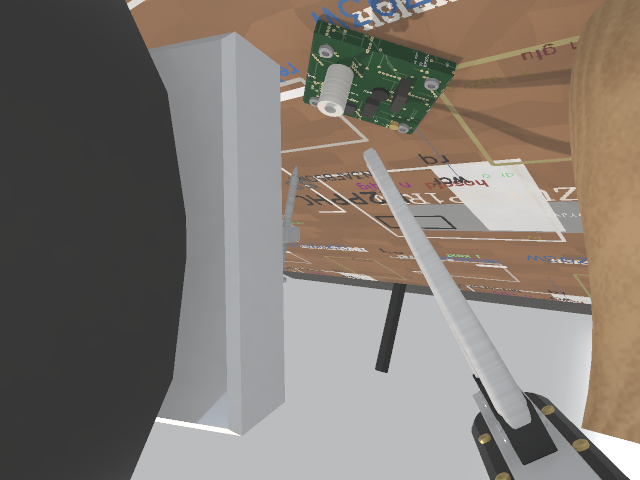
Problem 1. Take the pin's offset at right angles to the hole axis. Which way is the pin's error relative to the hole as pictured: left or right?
Left

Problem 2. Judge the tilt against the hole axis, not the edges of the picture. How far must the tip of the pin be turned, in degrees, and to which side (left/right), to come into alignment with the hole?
6 degrees, right

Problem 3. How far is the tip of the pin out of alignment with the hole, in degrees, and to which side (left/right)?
6 degrees, left

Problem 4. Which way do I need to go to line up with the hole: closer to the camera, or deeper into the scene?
Closer to the camera.

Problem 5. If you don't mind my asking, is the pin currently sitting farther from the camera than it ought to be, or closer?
farther

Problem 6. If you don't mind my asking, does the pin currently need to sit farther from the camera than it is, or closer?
closer

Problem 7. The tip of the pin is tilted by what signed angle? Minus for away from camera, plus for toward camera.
-7°
